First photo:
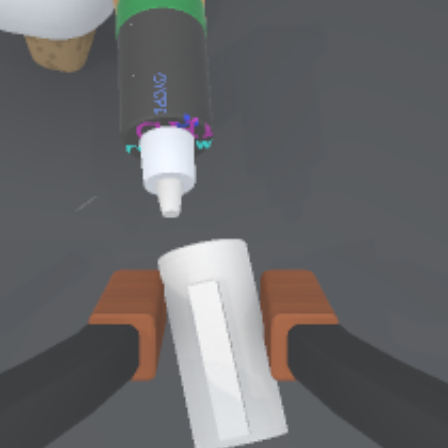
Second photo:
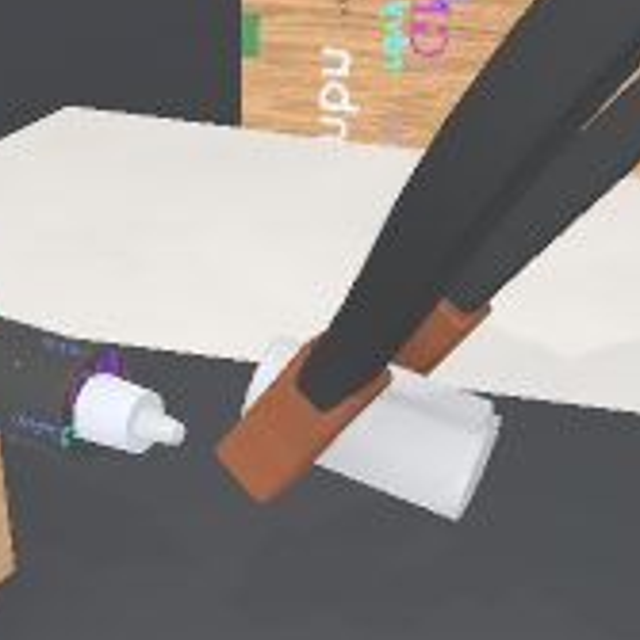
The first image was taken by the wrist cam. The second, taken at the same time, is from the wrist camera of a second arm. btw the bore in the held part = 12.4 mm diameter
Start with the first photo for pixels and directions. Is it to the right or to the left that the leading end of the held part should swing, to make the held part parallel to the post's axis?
Right
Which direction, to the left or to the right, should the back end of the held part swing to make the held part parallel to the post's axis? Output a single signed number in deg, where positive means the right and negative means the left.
-8
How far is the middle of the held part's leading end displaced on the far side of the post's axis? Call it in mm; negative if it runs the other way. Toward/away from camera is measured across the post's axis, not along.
-9.7
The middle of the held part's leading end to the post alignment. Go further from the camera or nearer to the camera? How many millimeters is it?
Further, 9.7 mm
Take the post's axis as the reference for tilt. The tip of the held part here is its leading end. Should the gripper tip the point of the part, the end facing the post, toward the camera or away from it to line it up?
Away from it
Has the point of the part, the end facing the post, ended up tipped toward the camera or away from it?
Toward the camera
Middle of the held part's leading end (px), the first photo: [201, 251]
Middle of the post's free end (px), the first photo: [171, 214]
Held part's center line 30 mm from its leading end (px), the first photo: [237, 421]
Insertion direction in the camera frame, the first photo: [-0.07, -0.94, 0.34]
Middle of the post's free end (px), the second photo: [178, 434]
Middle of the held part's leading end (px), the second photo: [265, 385]
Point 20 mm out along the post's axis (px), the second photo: [290, 471]
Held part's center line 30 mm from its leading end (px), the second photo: [456, 460]
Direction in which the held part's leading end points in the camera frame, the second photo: [-0.88, -0.38, 0.28]
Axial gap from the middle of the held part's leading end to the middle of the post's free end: 12.2 mm
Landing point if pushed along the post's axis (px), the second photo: [197, 364]
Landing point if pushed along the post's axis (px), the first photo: [197, 189]
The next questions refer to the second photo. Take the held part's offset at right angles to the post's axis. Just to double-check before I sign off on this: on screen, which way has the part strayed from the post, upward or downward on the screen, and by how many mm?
Upward, 11.0 mm
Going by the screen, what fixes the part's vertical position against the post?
Bring it lower
